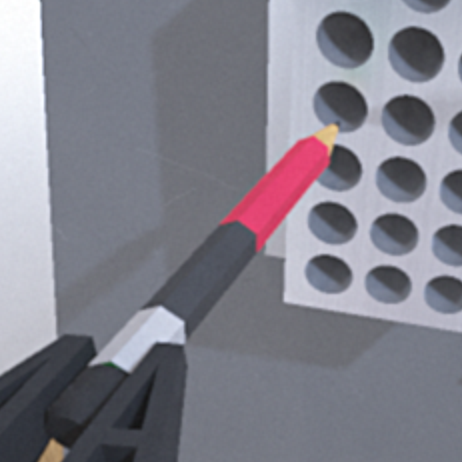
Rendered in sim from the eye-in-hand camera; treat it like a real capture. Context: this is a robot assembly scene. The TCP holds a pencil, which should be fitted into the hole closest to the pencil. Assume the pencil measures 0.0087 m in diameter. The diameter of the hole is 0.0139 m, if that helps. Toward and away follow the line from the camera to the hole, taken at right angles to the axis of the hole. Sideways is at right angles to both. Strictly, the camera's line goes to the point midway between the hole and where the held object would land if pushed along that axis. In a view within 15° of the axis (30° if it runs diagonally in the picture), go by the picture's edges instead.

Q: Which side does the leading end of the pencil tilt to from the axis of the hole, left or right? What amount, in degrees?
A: 6° right
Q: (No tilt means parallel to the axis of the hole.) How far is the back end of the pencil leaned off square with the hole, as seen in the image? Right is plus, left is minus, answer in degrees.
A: -6°
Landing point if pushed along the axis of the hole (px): (341, 118)
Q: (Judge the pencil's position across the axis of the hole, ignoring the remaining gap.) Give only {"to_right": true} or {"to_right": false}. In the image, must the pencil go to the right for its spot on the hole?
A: {"to_right": false}
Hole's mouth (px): (340, 107)
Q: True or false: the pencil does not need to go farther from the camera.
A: True
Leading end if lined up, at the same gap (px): (338, 110)
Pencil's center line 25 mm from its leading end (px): (302, 165)
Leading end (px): (339, 122)
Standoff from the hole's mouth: 2 mm
